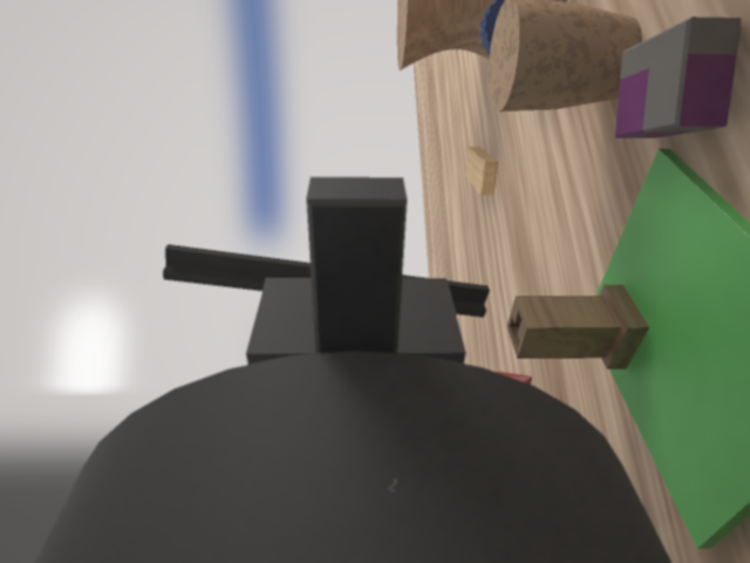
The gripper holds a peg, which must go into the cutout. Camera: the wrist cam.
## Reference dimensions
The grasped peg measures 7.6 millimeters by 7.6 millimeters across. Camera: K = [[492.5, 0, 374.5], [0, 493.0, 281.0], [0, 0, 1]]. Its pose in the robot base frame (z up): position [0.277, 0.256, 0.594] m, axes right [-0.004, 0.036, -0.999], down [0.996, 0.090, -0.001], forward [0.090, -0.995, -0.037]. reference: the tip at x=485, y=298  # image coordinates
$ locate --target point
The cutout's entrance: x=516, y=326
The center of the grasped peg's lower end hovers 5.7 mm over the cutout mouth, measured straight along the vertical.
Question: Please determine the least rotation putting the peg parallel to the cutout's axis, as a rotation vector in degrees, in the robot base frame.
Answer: [6, 8, 0]
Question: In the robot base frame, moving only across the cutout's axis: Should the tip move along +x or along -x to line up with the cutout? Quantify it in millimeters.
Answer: +x, 6.2 mm
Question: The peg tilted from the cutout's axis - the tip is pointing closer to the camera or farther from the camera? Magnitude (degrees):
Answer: farther, 7°
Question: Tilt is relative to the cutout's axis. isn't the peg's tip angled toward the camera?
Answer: no
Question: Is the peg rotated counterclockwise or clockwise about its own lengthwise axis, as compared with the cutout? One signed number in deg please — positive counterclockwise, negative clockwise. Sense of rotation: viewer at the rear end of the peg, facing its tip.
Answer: 6
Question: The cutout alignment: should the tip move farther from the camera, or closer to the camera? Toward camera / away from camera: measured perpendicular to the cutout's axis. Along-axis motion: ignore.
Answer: closer
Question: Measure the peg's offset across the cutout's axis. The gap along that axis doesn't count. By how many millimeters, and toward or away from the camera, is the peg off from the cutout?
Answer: 8.0 mm away from the camera.
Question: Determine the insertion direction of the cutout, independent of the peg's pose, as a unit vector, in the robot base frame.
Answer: [0.00, 0.00, -1.00]
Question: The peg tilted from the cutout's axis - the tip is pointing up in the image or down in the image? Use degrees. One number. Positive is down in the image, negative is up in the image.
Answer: 7
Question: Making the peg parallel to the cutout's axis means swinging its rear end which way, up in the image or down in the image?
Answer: down
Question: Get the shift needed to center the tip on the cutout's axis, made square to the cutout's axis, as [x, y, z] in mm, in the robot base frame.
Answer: [6.2, 9.1, 0.0]
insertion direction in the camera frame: [1.00, 0.00, 0.04]
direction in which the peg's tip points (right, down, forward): [0.98, 0.12, 0.15]
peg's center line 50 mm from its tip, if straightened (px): x=304, y=298
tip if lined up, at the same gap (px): x=494, y=327
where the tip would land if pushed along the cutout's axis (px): x=506, y=298
